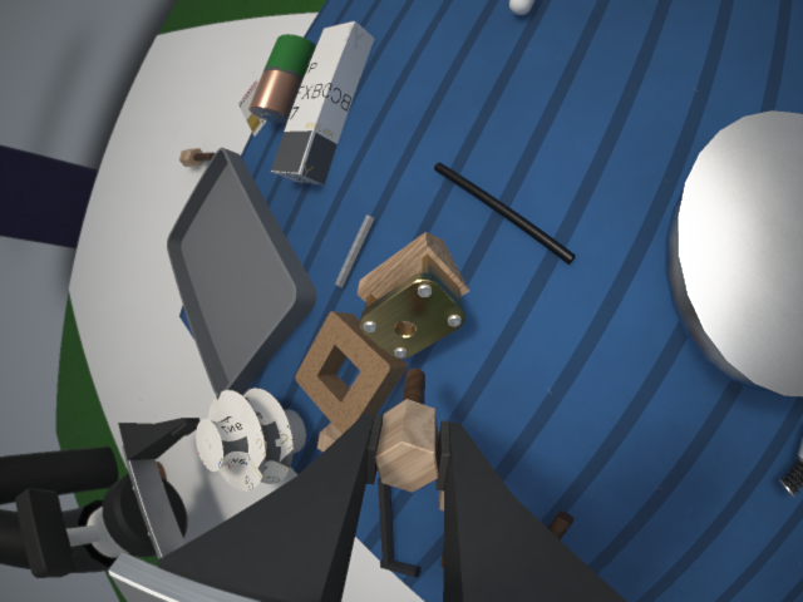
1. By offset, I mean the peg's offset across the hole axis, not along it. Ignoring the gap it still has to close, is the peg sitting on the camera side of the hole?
No
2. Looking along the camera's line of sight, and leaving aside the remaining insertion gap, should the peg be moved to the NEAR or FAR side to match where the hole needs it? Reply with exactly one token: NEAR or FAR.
NEAR
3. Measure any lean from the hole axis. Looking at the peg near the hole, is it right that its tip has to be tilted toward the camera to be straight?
Yes
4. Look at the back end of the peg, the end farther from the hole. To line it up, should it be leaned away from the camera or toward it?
Away
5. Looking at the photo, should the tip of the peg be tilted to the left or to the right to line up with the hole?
To the left.
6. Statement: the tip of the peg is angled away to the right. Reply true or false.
true
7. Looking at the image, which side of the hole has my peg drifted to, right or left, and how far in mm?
Right, 5.0 mm
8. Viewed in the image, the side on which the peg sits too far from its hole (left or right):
Right
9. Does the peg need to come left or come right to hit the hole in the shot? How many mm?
Left, 5.0 mm
